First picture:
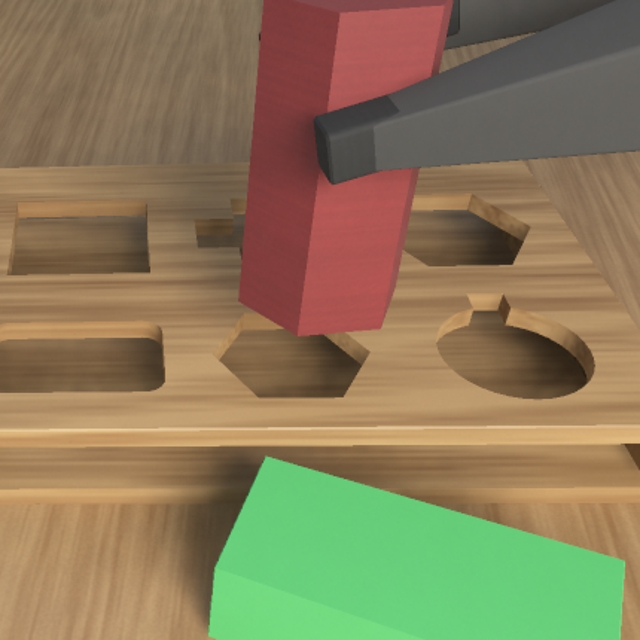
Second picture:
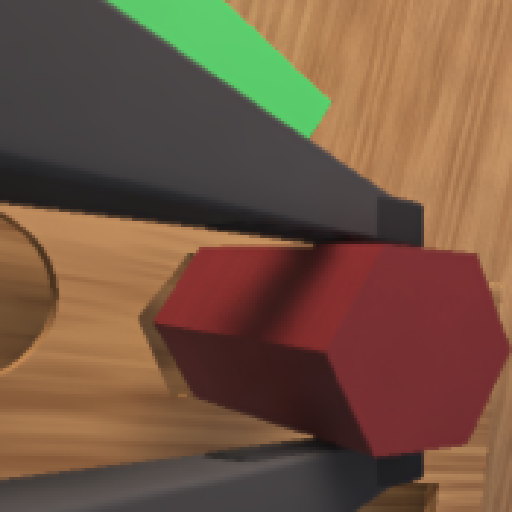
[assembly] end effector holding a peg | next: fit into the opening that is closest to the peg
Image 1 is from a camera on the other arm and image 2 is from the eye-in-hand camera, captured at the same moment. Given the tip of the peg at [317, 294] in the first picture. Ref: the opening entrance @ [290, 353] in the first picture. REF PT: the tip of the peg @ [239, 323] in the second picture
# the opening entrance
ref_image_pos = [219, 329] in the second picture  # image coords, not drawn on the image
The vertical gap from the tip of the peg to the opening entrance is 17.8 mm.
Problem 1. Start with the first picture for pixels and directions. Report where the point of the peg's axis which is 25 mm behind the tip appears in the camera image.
[331, 194]
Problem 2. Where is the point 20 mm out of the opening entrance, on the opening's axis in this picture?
[300, 285]
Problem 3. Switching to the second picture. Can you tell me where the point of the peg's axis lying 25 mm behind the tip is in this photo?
[295, 331]
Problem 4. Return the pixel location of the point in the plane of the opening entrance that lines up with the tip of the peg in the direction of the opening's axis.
[204, 324]
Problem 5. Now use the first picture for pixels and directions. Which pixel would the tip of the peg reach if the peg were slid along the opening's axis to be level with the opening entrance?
[307, 354]
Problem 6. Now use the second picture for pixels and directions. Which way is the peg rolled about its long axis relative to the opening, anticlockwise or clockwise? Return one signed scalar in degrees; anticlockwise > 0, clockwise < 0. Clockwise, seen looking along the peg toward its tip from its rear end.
7
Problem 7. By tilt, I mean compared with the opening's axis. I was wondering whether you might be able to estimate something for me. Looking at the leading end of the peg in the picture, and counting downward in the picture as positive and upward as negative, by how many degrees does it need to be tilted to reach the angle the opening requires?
+4°
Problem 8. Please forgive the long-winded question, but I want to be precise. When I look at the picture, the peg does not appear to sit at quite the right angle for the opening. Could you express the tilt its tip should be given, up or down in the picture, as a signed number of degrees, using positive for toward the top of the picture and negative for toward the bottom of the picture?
-4°
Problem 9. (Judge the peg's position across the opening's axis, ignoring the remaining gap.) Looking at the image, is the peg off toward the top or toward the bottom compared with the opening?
It's off toward the top of the image.
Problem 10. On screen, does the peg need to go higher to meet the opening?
No
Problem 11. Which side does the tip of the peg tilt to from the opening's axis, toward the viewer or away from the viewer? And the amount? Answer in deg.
1° away
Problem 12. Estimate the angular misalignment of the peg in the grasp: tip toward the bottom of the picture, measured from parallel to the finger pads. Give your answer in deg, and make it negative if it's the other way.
-5
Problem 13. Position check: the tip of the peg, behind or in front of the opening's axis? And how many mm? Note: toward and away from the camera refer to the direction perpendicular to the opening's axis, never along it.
3.7 mm in front
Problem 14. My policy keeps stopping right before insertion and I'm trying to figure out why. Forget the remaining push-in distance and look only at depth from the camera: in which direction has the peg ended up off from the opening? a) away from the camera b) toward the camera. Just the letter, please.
b
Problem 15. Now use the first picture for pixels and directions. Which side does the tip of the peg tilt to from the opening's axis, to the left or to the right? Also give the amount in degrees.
1° right
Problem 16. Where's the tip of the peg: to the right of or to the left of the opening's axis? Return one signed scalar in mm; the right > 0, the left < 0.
3.9
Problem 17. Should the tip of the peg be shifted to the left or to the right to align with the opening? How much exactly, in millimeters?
3.9 mm left
